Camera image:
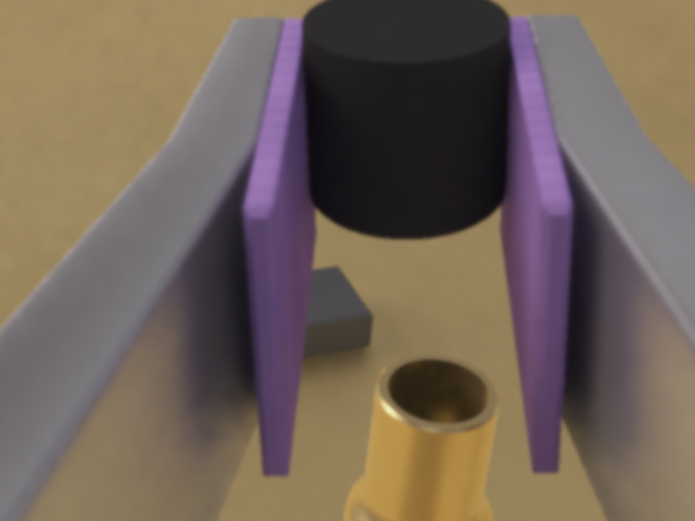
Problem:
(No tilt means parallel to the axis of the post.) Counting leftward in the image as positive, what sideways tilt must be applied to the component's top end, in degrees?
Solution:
-7°

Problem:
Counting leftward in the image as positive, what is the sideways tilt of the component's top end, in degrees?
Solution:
7°

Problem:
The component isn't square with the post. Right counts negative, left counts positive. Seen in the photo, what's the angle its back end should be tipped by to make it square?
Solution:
-7°

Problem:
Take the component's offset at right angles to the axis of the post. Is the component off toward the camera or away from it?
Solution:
toward

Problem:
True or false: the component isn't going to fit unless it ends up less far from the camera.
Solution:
False

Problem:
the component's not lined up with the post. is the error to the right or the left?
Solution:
to the left
